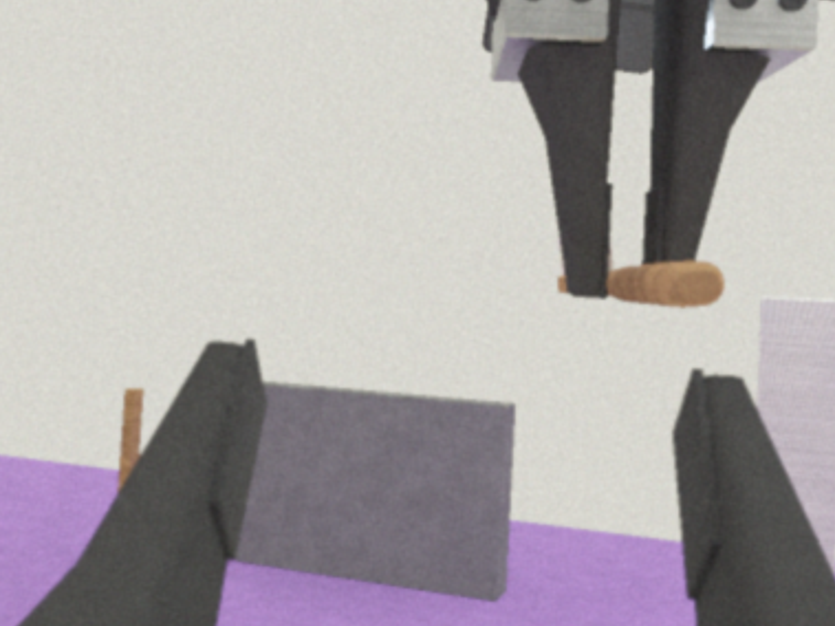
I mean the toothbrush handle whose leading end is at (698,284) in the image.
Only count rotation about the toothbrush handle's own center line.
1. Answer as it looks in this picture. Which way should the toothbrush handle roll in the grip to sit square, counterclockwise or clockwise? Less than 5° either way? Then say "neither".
clockwise
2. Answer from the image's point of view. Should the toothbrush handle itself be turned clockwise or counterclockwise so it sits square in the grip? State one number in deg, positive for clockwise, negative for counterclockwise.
8
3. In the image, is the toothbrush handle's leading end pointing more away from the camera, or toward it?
toward
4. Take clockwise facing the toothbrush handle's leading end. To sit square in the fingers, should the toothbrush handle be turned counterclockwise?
no
